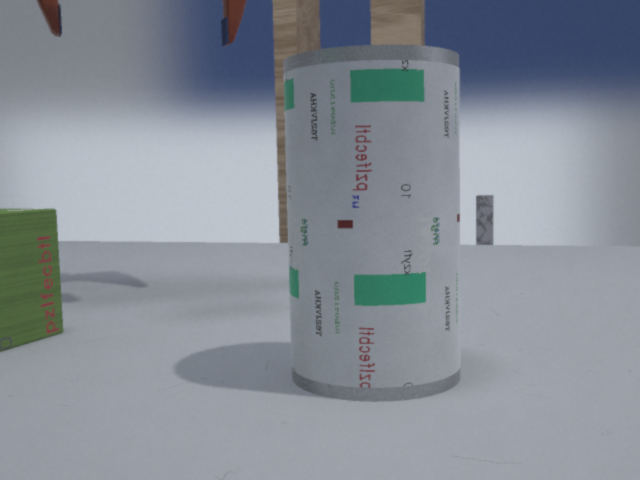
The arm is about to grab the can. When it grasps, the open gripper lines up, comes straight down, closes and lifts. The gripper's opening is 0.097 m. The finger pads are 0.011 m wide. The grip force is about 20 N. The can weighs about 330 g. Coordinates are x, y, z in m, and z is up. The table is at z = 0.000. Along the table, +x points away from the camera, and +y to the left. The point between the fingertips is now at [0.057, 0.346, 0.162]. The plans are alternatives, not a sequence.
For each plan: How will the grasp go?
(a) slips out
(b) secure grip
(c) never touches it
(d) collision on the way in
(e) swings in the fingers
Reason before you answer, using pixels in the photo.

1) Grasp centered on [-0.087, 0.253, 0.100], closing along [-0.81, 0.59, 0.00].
Open fingertips: [210, 116] and [361, 127]
Their height above the table: 0.100 m
Way in: clear.
The fingers overlap it by 0.022 m from their tips.
They meet a corner or a slope.
That's too steep for friction to hold.
Answer: a

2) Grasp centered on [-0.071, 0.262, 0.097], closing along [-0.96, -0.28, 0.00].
Open fingertips: [255, 140] and [306, 127]
Their height above the table: 0.097 m
Way in: a finger hits the can at [293, 57].
Answer: d
